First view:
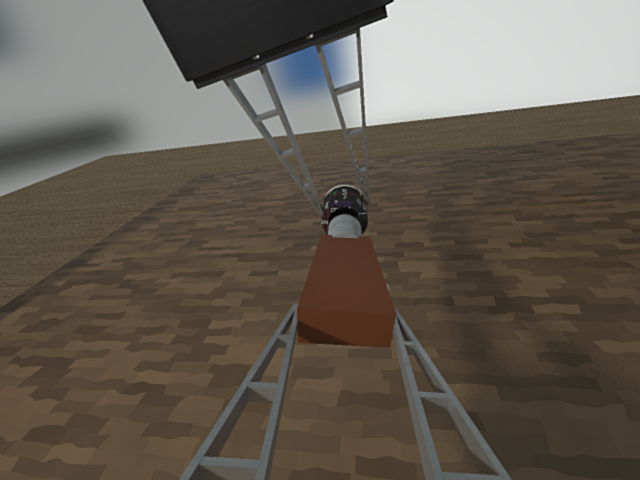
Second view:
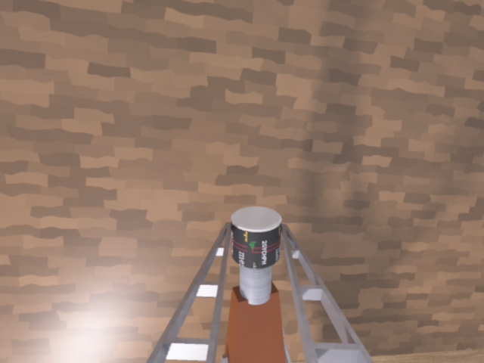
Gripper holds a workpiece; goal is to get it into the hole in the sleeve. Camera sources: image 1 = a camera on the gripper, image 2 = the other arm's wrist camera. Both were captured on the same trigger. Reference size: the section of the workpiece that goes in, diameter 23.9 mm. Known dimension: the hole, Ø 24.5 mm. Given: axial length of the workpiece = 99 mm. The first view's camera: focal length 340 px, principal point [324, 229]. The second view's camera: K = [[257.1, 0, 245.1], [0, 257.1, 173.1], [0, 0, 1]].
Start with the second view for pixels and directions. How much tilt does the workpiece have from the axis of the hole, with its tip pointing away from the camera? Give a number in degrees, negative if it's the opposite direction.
0.0
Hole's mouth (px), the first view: [344, 222]
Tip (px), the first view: [344, 225]
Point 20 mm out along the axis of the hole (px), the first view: [344, 236]
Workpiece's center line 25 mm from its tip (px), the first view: [344, 244]
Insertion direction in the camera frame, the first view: [0.05, -0.52, 0.85]
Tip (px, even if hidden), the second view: [255, 260]
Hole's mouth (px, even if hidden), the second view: [255, 253]
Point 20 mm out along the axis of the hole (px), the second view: [255, 276]
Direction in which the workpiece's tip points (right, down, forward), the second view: [0.00, -0.96, -0.28]
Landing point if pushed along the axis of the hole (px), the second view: [255, 253]
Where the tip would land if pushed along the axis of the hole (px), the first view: [344, 222]
